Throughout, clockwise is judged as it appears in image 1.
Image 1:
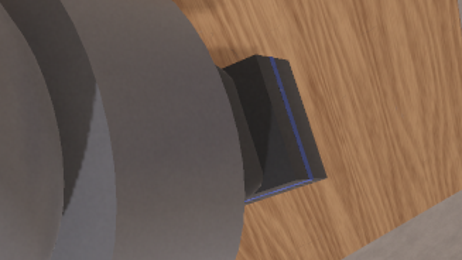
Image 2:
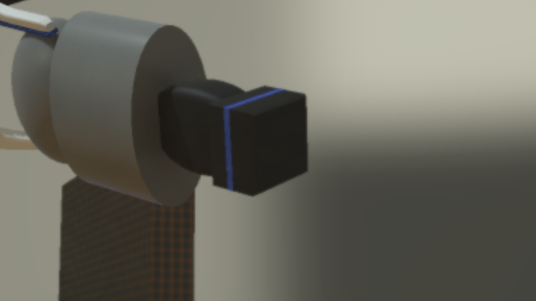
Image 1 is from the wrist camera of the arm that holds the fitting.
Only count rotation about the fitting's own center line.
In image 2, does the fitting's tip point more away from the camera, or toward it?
toward
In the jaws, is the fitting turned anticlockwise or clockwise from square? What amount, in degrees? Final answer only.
19° anticlockwise
